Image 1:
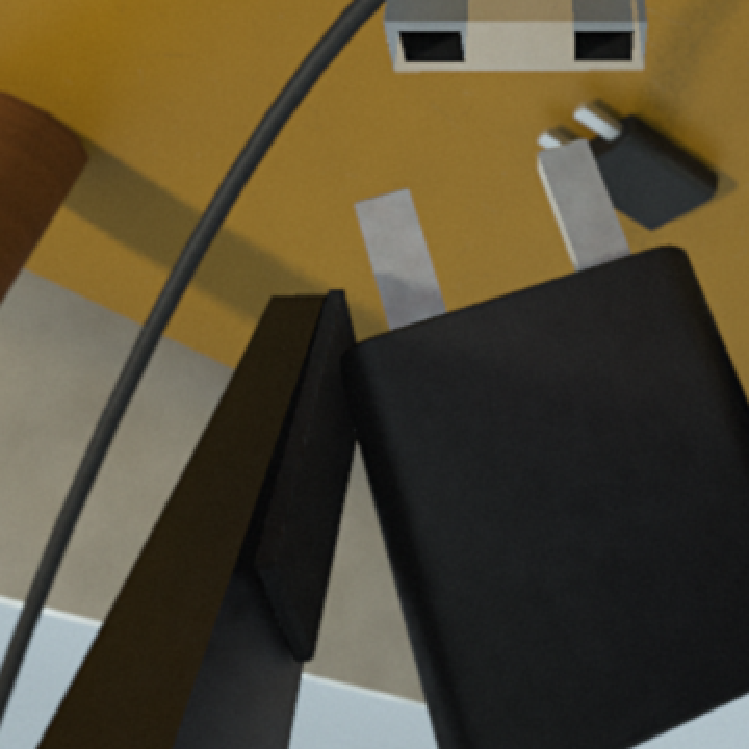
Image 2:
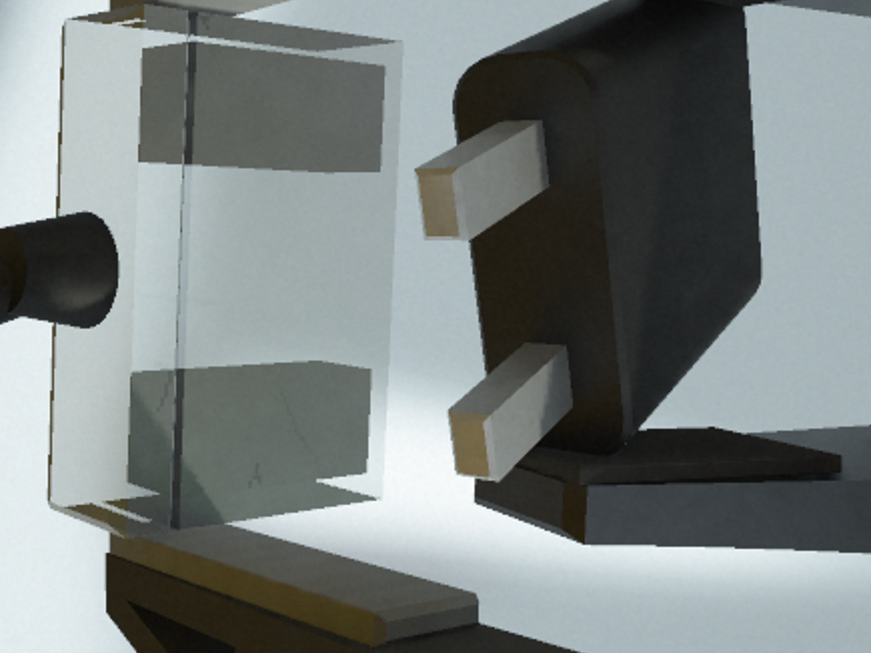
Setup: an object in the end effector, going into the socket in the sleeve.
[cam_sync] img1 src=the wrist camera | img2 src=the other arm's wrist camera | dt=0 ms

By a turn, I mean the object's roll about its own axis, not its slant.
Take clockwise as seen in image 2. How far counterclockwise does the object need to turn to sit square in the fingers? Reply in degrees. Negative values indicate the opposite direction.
-2.0

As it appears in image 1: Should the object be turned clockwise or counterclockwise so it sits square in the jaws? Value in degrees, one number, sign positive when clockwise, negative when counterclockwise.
-2.0

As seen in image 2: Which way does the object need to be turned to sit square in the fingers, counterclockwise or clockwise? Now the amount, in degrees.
2.0 deg clockwise
